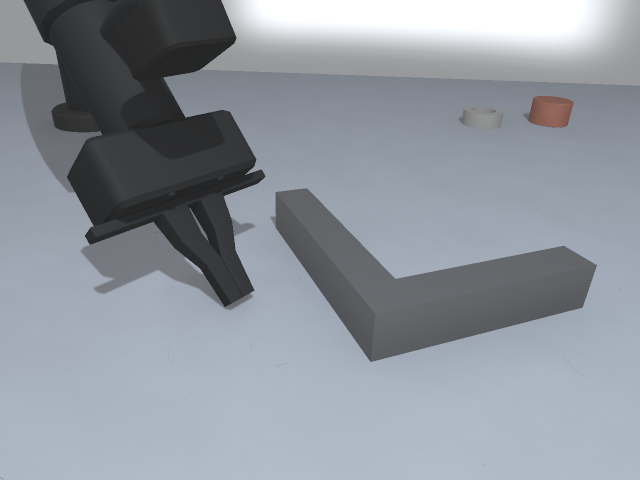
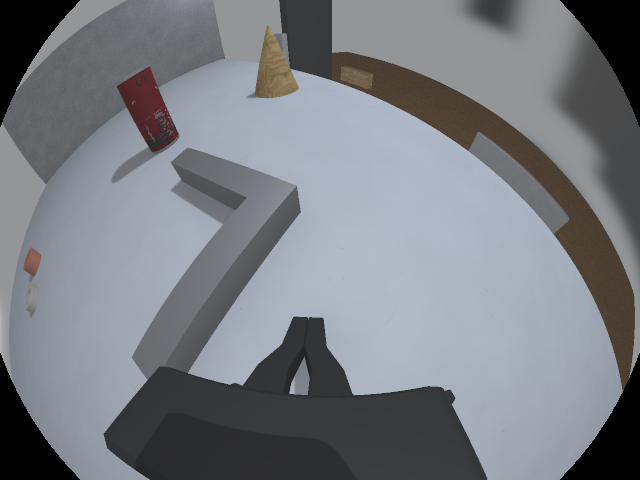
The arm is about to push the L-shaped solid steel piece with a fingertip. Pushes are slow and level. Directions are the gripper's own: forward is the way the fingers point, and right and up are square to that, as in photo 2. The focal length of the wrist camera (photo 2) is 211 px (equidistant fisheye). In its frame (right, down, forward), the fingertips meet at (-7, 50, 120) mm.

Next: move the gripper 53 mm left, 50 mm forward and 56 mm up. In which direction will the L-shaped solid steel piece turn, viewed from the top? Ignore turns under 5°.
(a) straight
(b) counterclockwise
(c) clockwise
b
